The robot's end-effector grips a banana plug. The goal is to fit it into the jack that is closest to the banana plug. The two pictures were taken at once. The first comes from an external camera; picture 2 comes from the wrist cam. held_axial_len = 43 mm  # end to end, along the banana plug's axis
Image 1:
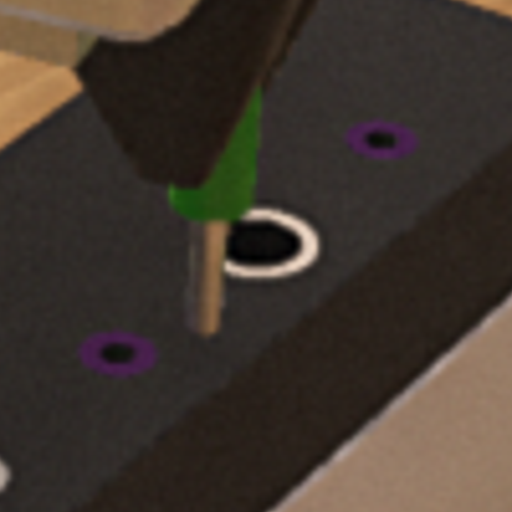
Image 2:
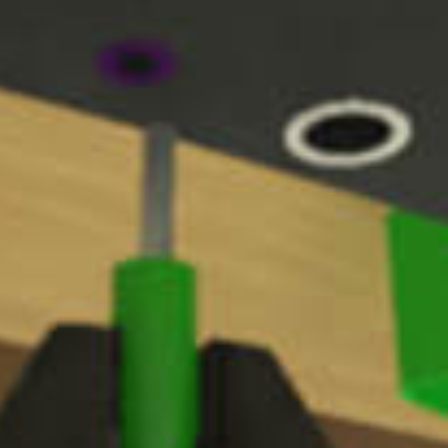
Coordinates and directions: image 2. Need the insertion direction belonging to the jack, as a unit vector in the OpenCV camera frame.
[-0.03, -0.94, 0.33]

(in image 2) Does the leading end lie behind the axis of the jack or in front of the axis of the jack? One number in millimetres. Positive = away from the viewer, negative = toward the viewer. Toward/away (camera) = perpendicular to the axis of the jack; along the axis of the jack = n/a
10

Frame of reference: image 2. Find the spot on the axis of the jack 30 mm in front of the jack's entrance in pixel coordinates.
[134, 324]

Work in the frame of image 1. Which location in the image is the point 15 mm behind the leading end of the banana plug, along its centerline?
[209, 222]

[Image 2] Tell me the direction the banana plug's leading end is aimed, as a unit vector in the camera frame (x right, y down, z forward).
[0.00, -0.95, 0.32]

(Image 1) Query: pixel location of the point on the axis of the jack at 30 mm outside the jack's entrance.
[127, 133]

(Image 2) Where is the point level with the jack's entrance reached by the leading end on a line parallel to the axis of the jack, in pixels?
[159, 108]

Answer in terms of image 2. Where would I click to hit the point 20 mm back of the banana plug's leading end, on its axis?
[154, 289]

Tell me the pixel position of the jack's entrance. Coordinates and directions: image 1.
[117, 353]

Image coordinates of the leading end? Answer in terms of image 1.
[202, 328]

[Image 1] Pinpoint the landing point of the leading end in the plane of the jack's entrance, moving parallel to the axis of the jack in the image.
[201, 346]

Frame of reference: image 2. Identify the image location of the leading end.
[159, 127]

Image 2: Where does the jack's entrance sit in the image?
[136, 63]

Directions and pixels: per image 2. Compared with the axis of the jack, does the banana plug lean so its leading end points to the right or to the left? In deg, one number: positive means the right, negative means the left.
2

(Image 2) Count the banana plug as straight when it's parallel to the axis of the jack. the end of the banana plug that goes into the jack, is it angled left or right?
right

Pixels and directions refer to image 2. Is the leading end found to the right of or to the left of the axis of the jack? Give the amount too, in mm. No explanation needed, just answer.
Right, 3 mm
